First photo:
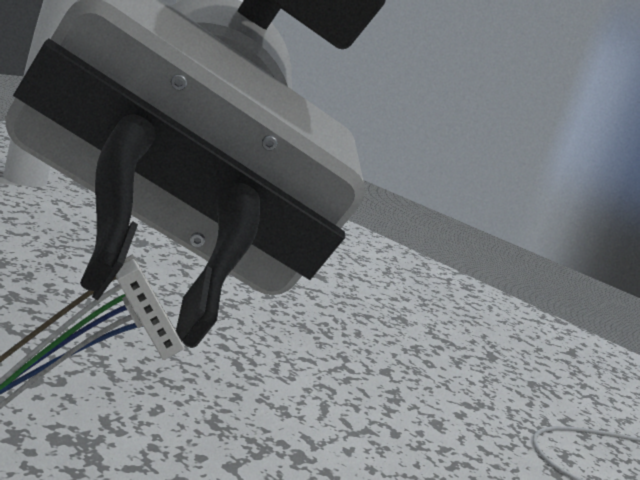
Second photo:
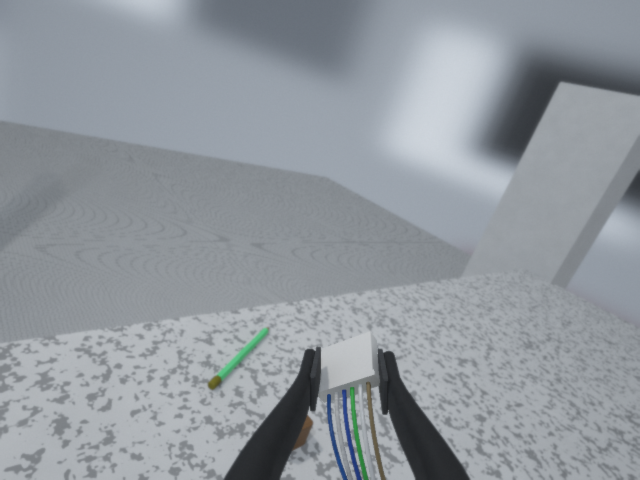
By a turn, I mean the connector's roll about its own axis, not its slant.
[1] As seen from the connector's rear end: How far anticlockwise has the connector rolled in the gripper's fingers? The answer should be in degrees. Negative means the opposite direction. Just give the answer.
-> 29.8
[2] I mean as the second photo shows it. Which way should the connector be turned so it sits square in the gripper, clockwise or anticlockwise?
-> Clockwise
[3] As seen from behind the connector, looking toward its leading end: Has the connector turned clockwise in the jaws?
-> No
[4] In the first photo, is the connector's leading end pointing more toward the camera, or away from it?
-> Toward
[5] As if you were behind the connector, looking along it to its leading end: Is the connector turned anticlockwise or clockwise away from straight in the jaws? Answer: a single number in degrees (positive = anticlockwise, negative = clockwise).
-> 29.8
